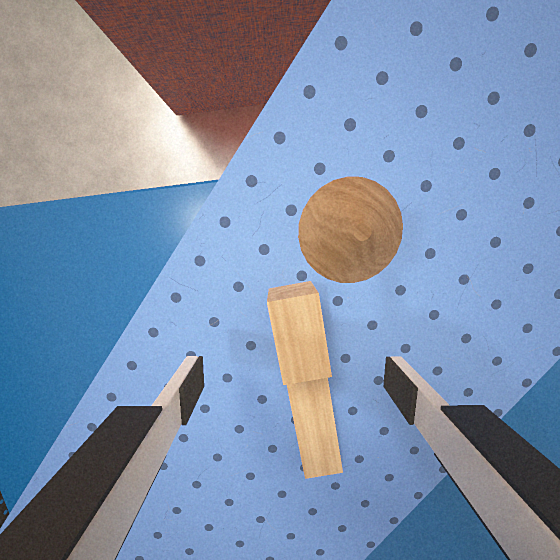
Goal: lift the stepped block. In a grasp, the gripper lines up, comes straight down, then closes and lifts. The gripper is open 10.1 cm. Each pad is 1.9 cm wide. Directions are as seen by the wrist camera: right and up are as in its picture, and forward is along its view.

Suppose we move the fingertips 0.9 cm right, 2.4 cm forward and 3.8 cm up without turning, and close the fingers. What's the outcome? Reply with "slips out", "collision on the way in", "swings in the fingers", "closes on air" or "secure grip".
secure grip

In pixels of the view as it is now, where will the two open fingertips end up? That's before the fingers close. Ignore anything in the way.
[229, 299] and [383, 299]

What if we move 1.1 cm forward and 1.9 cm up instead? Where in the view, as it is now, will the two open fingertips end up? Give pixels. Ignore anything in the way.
[209, 332] and [376, 332]

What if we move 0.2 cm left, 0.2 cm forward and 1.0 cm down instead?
[201, 388] and [378, 387]
